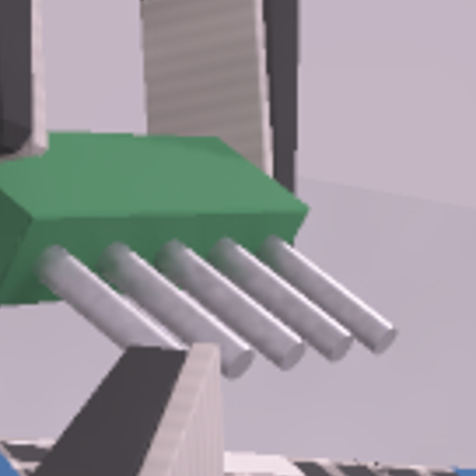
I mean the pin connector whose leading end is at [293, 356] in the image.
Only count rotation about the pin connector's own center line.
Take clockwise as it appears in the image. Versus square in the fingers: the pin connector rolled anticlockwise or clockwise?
Anticlockwise

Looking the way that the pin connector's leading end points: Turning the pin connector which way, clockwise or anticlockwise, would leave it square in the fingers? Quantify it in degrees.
15° anticlockwise
